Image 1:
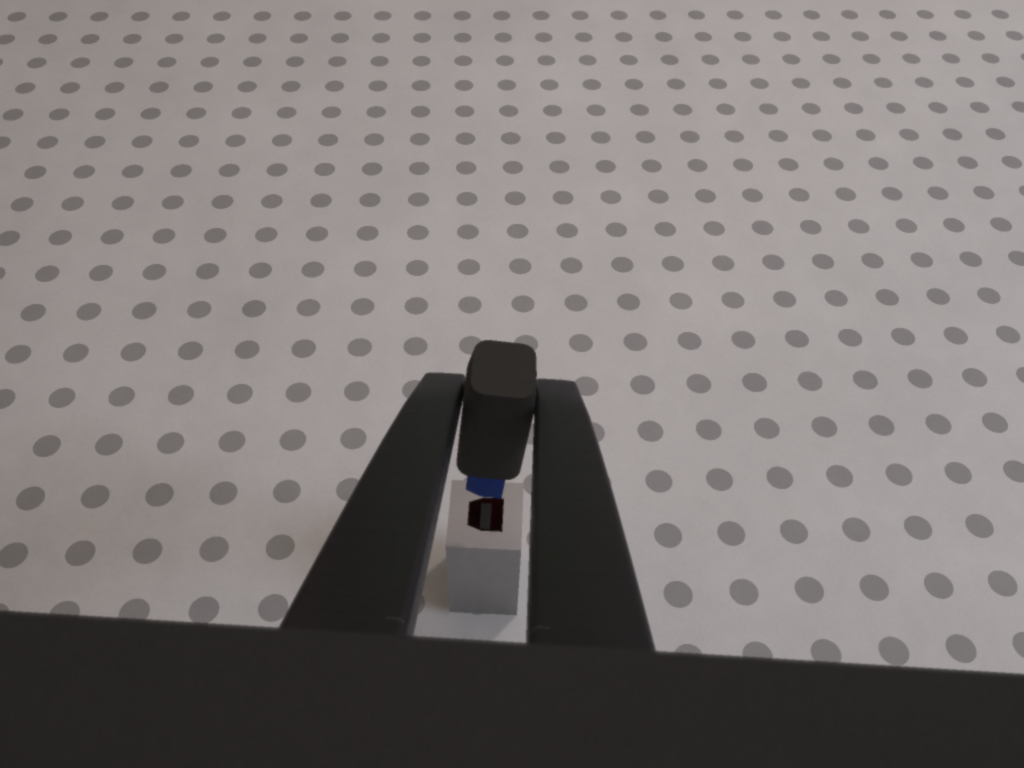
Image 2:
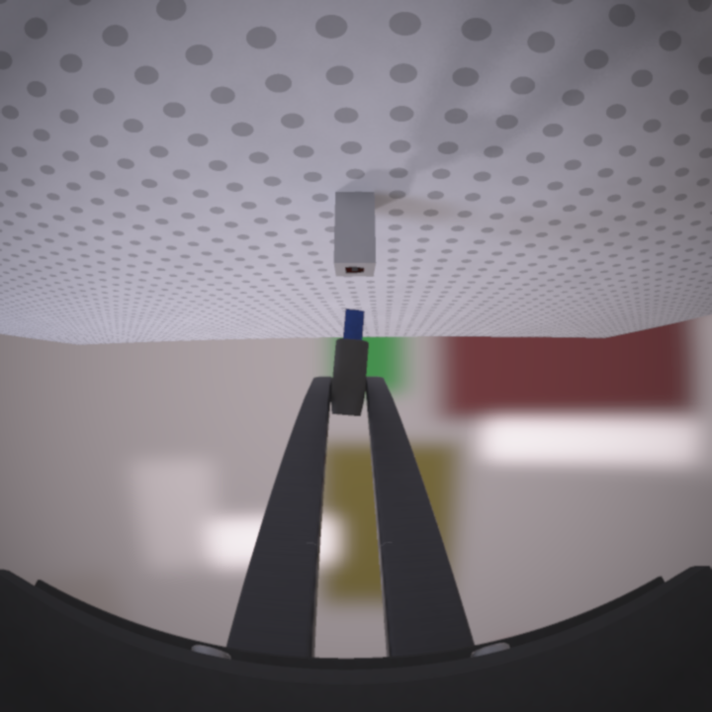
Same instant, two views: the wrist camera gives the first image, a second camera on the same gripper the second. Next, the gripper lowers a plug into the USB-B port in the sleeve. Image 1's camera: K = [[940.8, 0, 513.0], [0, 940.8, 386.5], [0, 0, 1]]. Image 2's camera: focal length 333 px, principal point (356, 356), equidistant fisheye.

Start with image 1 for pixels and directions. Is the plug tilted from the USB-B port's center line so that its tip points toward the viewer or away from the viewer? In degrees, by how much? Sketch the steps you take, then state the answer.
If it were straight, the plug would be seen about 33° from end-on
It's seen about 28° from end-on
Its back end leans 33 - 28 = 5° toward the viewer, so its tip points away from the viewer
Answer: 5° away

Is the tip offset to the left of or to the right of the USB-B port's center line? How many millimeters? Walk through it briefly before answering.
Tip at (484, 479), USB-B port at (485, 514)
Gap along the axis ≈ 18.0 mm
Pushed straight in, it lands at (484, 524)
Its miss has a component of 0.9 px to the left
Scale that way ≈ 4.6 px/mm
Offset = 0.9 / 4.6 = 0.2 mm
Answer: 0.2 mm left

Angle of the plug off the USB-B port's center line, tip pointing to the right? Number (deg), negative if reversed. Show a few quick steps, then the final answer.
Tip at (484, 479)
30 mm back along its center line: (498, 399)
If it were straight, that would be at (485, 387)
The difference has a component of 13.6 px to the right
At about 5.68 px/mm, that's 13.6 / 5.68 = 2.4 mm
Its back end leans asin(2.4 / 30) = 5° that way, so its tip points to the left
Answer: -5

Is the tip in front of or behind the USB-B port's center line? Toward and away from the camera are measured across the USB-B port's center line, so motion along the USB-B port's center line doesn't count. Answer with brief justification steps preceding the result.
Image 1: tip at (484, 479), USB-B port at (485, 514)
Image 2: tip at (355, 311), USB-B port at (354, 270)
Let g be the gap along the axis, d the offset away from image 1's camera, and s the offset to the right in image 1
s ≈ -0.2 mm
In image 1 it looks 6.9 mm out along the axis: 0.51 g + 0.86 d = 6.9
In image 2 it looks 16.2 mm out along the axis: 0.95 g + 0.32 d + 0.02 s = 16.2
Solving: g = 17.9 mm, d = -2.6 mm
Answer: In front

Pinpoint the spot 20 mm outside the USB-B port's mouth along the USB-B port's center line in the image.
(485, 463)

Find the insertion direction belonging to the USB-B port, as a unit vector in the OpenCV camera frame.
[-0.03, 0.62, 0.79]

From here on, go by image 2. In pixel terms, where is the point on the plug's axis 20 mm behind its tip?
(350, 363)

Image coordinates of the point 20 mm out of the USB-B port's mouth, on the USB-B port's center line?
(354, 318)

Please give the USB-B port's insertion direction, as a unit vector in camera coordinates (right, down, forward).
[0.00, -1.00, 0.07]

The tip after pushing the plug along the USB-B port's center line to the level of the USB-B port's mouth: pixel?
(355, 268)

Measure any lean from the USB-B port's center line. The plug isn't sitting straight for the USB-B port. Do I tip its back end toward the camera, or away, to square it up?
Away

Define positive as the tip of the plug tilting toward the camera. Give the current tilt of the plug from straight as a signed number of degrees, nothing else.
-4

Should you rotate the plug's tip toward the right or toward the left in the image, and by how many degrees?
Toward the left, 5°
